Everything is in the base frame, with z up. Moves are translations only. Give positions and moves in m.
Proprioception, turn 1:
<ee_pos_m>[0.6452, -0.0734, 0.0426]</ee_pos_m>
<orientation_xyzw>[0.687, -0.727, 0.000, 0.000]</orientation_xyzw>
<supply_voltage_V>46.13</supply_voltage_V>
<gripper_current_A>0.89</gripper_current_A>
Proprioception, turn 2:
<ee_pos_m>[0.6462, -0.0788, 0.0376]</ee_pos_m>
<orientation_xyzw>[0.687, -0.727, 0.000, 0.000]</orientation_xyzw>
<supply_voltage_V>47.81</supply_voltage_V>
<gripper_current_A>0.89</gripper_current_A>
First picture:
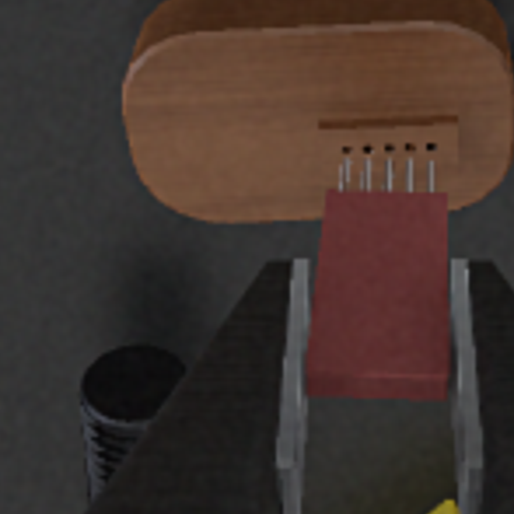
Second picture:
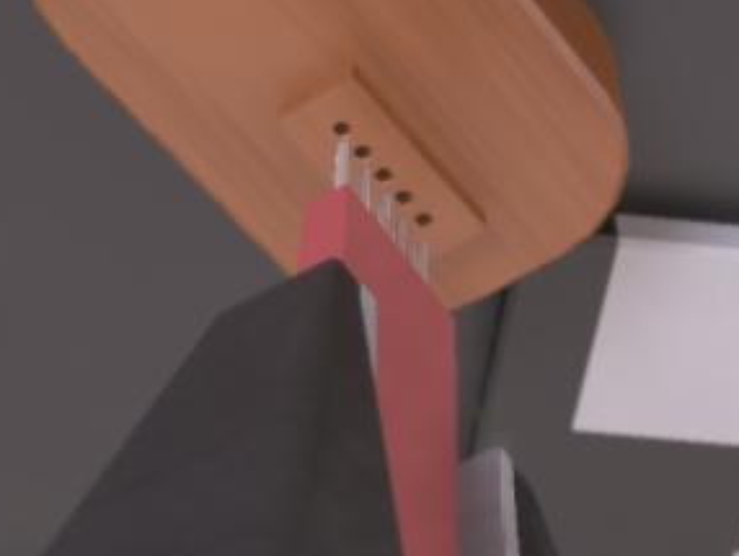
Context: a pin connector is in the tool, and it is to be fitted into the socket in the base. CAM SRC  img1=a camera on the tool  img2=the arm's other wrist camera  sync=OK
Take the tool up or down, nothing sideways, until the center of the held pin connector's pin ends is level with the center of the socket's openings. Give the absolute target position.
[0.6462, -0.0788, 0.0350]
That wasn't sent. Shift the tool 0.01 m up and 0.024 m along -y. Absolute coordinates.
[0.6462, -0.1028, 0.0476]
